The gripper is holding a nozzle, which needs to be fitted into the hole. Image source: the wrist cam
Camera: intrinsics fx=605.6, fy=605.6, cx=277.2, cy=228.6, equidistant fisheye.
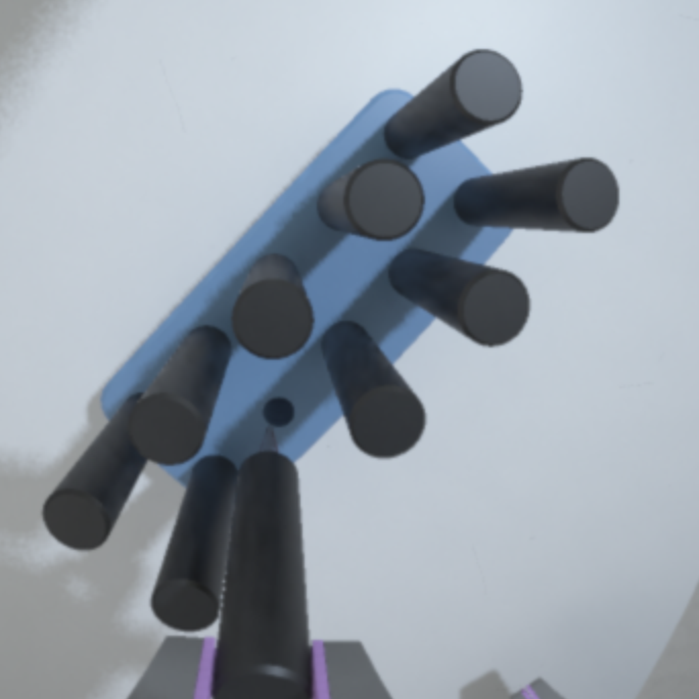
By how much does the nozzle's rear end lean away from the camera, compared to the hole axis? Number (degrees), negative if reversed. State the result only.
5

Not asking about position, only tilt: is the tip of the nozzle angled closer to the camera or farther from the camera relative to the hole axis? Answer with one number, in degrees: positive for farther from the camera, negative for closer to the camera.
-5

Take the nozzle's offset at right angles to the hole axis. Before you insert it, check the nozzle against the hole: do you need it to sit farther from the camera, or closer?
Closer

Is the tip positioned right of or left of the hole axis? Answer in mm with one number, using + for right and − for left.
-3

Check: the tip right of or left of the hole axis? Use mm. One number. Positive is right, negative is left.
-3

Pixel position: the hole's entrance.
[278, 412]

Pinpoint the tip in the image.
[269, 428]

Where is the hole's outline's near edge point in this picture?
[278, 397]

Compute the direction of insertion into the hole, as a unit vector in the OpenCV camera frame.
[0.00, -0.02, 1.00]

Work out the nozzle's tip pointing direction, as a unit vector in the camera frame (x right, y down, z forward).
[0.00, -0.10, 0.99]

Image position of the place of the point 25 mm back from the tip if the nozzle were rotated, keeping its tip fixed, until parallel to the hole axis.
[268, 459]

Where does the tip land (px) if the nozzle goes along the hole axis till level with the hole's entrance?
[269, 415]

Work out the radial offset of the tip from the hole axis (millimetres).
3
